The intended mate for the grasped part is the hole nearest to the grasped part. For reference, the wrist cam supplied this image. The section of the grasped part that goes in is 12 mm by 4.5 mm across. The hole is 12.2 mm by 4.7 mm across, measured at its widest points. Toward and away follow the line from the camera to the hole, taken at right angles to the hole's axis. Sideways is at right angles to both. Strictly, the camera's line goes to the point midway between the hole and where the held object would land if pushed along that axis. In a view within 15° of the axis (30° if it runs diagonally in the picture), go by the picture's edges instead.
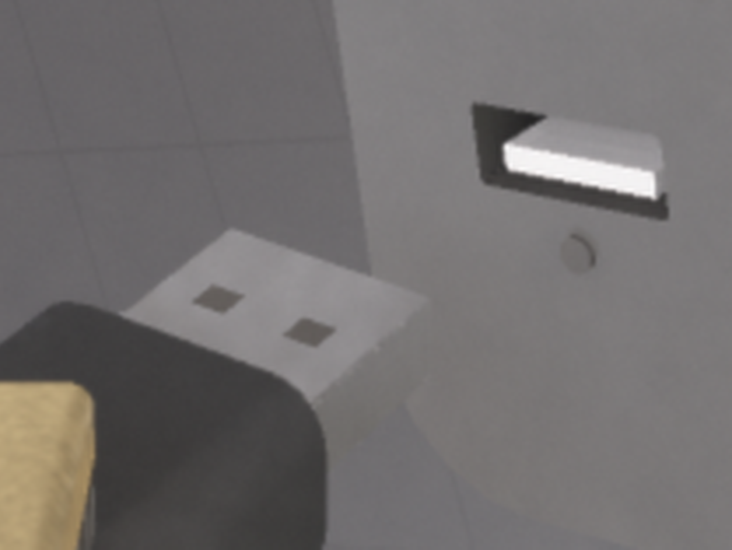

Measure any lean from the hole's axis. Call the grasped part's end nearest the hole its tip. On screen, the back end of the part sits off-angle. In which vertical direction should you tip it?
Up
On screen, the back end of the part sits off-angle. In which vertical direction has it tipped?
Down
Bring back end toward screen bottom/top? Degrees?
Toward screen top, 5°
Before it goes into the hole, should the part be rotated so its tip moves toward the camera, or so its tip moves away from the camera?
It should be rotated so its tip moves toward the camera.
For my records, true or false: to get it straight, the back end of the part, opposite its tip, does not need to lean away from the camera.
False
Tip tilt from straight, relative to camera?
4° away from the camera.
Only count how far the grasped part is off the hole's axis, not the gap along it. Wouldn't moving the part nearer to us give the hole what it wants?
Yes
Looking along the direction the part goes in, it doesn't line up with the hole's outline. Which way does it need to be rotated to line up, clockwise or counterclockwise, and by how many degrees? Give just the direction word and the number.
counterclockwise 11
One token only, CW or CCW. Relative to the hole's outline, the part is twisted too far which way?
CW
